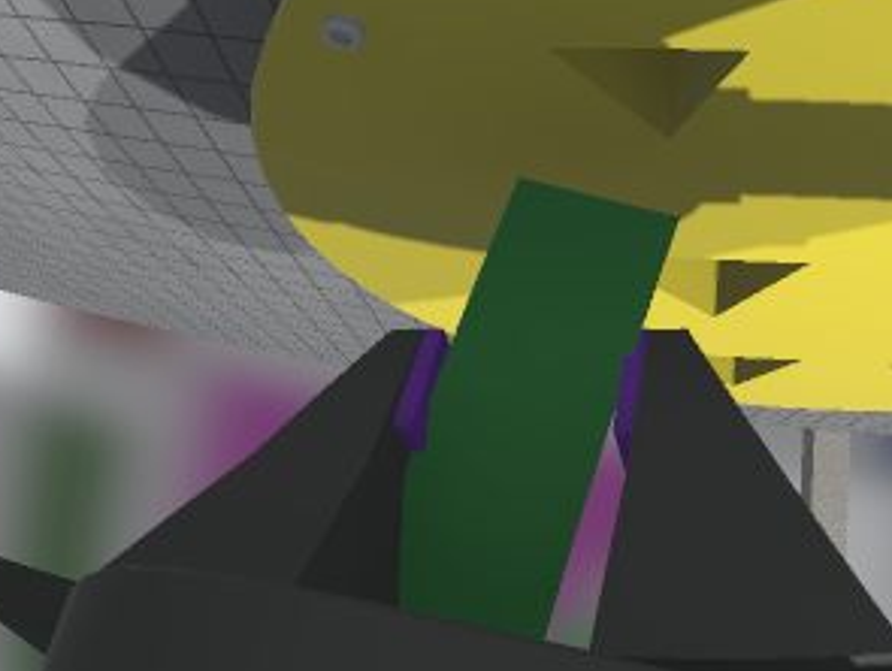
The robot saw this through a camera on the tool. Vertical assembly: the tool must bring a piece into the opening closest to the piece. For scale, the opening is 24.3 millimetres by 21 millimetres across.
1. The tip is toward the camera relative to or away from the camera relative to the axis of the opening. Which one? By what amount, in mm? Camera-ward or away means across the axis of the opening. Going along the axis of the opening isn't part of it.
Away, 12 mm
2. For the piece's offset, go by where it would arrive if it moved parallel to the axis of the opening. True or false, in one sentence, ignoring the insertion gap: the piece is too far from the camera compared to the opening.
True, it is too far from the camera.
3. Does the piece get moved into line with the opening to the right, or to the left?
right
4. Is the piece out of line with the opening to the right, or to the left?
left
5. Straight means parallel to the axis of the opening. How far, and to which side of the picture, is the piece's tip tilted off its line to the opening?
12° to the right
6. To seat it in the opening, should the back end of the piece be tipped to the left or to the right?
right
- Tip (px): (606, 218)
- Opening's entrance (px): (654, 82)
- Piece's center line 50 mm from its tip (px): (476, 601)
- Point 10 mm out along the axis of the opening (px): (644, 153)
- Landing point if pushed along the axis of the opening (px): (621, 125)
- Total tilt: 12°
